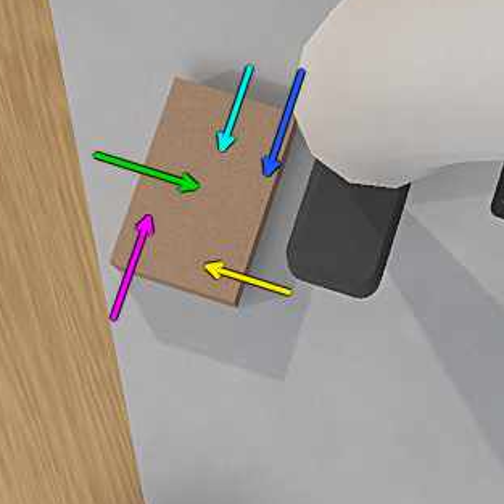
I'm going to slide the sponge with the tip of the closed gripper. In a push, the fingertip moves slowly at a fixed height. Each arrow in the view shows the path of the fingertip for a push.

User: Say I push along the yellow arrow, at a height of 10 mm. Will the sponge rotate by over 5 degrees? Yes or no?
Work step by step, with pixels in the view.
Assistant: The push goes from (289, 292) to (207, 266).
In the view, it goes mostly left.
The center of mass is at (206, 192).
The push's line passes below the center of mass.
Pushing left, below the center of mass, turns it clockwise.
Answer: Yes
